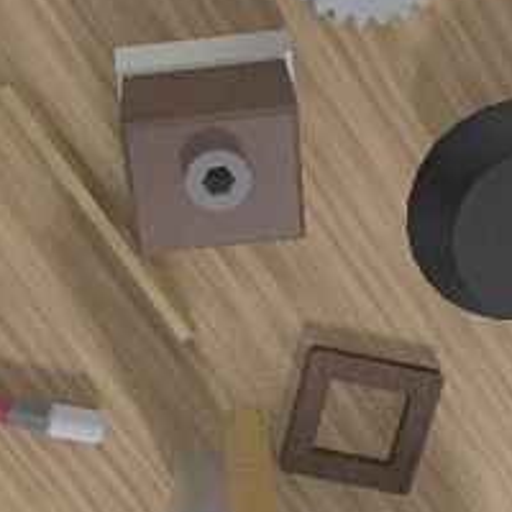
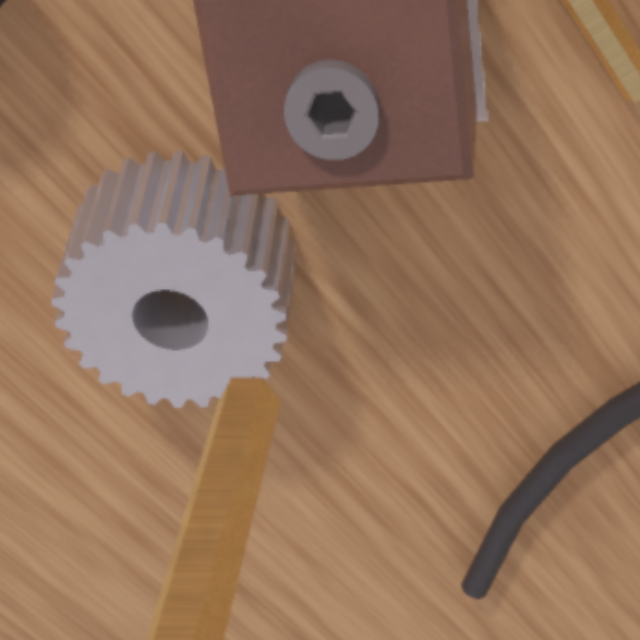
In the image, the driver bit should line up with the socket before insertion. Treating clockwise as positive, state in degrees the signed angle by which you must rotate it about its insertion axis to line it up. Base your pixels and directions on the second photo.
-4°
